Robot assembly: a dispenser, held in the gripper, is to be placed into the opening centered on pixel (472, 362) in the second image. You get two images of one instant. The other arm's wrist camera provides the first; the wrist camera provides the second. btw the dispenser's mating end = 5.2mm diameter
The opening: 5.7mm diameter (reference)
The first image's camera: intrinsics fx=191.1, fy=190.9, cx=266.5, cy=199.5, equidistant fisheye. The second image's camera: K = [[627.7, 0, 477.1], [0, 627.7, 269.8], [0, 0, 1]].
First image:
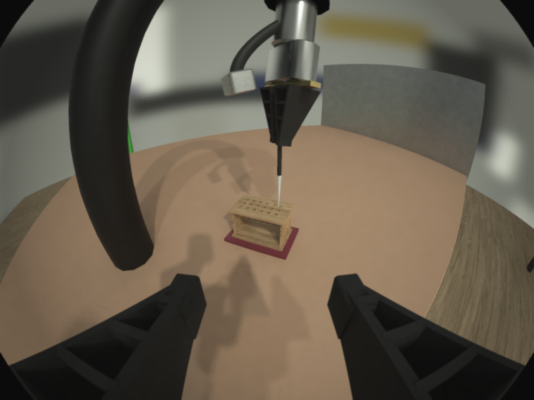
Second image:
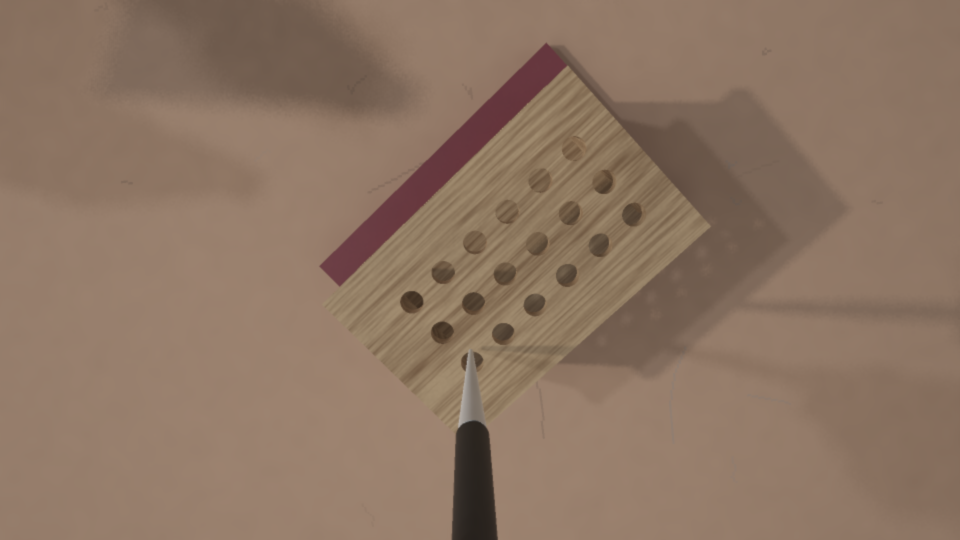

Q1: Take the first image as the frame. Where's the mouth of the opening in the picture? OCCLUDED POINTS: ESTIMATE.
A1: (280, 206)

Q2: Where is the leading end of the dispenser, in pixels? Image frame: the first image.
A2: (278, 205)

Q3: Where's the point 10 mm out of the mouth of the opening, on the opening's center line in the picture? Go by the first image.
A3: (281, 200)

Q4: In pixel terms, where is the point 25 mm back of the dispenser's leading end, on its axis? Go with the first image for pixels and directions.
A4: (278, 189)

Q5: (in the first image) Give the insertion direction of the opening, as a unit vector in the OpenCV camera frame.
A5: [0.00, 0.86, 0.50]

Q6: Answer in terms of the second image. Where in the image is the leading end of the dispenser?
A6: (470, 351)

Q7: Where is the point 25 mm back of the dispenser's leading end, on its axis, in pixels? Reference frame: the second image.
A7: (471, 389)

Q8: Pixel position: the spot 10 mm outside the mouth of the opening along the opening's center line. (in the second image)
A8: (471, 376)

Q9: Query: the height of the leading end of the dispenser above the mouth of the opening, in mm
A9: 2.7

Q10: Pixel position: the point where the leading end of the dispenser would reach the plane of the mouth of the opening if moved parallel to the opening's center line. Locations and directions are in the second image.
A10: (470, 347)

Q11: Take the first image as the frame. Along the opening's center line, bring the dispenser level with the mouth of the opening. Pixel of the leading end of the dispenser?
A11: (278, 207)

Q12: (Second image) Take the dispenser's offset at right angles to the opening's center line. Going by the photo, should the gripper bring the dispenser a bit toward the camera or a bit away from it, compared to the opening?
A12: A bit away from the camera, 3.8 mm.

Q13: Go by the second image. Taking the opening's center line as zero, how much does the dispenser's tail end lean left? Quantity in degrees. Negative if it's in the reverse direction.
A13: -1

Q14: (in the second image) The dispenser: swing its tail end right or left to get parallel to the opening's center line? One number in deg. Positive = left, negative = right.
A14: +1

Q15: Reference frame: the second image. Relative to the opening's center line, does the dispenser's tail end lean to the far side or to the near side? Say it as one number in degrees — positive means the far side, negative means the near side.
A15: 0

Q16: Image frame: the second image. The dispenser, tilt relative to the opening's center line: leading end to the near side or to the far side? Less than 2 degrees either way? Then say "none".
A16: none
